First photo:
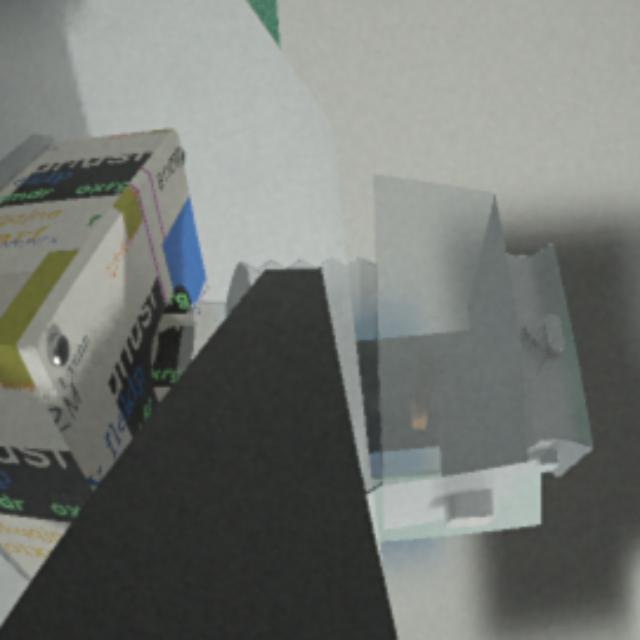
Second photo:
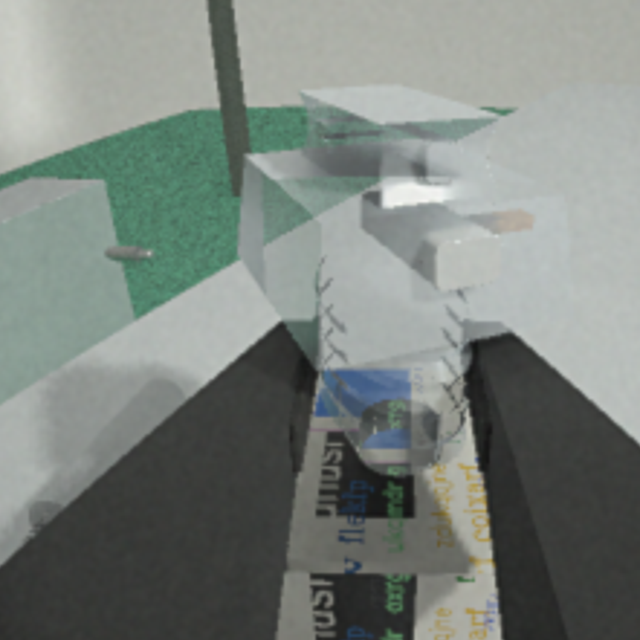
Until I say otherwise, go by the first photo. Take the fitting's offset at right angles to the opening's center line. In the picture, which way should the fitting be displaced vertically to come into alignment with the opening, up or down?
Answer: Up
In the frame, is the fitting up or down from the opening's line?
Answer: It's down from the line in the frame.
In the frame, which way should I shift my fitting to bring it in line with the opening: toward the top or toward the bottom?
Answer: top
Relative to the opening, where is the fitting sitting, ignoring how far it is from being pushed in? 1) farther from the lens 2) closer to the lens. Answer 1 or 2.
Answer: 2
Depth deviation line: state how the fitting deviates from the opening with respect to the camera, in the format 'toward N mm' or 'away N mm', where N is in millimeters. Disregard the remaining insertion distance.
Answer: toward 11 mm
